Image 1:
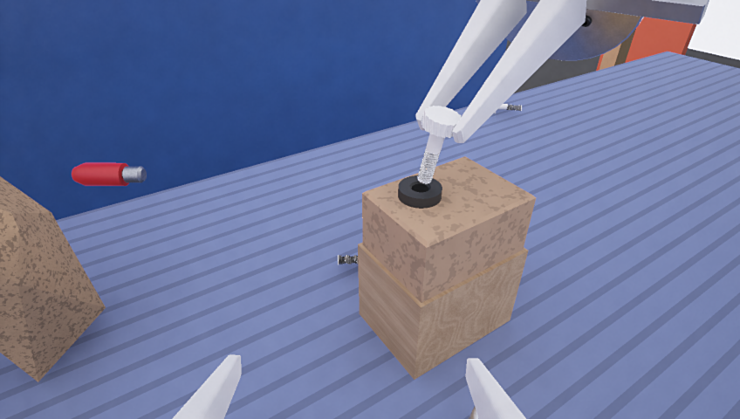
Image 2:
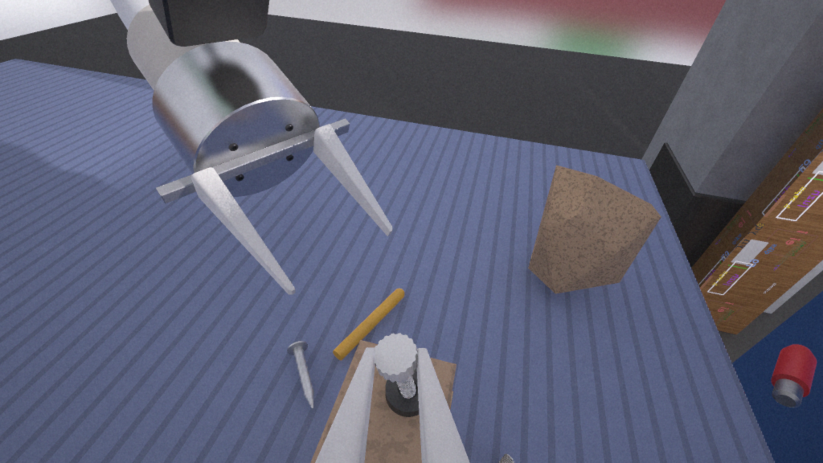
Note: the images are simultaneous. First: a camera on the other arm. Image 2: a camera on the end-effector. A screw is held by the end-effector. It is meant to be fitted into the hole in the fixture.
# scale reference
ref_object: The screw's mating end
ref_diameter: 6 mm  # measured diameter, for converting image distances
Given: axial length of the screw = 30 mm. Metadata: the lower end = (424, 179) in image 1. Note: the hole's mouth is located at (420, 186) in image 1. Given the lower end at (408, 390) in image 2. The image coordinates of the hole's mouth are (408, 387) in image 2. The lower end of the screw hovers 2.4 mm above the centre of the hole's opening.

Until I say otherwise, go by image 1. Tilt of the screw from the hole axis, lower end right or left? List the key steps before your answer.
Lower end at (424, 179)
20 mm back along its center line: (436, 137)
If it were straight, that would be at (427, 134)
The difference has a component of 9.1 px right
At about 2.63 px/mm, that's 9.1 / 2.63 = 3.5 mm
Its rear end leans asin(3.5 / 20) = 10° that way, so its lower end points left
So: left
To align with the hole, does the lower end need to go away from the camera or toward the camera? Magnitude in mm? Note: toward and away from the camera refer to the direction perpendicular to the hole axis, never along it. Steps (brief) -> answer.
Image 1: lower end at (424, 179), hole at (420, 186)
Image 2: lower end at (408, 390), hole at (408, 387)
Let g be the gap along the axis, d the offset away from image 1's camera, and s the offset to the right in image 1
s ≈ 1.4 mm
In image 1 it looks 3.0 mm out along the axis: 0.85 g + 0.53 d = 3.0
In image 2 it looks -1.0 mm out along the axis: 0.42 g - 0.71 d - 0.57 s = -1.0
Solving: g = 2.4 mm, d = 1.7 mm
So: toward, 1.7 mm
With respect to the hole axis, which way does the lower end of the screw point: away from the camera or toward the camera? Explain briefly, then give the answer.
Lower end at (424, 179)
20 mm back along its center line: (436, 137)
If it were straight, that would be at (427, 134)
The difference has a component of 1.6 px toward the camera
At about 1.13 px/mm, that's 1.6 / 1.13 = 1.4 mm
Its rear end leans asin(1.4 / 20) = 4° that way, so its lower end points away from the camera
So: away
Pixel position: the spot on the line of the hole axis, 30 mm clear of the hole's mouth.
(425, 118)
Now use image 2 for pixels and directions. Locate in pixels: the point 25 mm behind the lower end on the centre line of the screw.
(397, 360)
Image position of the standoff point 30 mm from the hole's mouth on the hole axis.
(412, 346)
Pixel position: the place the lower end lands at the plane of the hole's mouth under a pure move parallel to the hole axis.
(408, 393)
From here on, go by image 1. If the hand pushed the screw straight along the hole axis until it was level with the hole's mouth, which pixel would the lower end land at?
(423, 184)
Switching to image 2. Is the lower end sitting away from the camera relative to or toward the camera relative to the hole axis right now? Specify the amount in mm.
toward, 2.3 mm
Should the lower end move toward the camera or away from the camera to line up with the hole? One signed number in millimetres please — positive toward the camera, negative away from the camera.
-2.3
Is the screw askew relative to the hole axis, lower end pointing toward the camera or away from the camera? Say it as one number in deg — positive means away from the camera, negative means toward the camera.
3
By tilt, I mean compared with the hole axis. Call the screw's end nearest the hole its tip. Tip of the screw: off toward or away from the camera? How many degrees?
Away, 3°
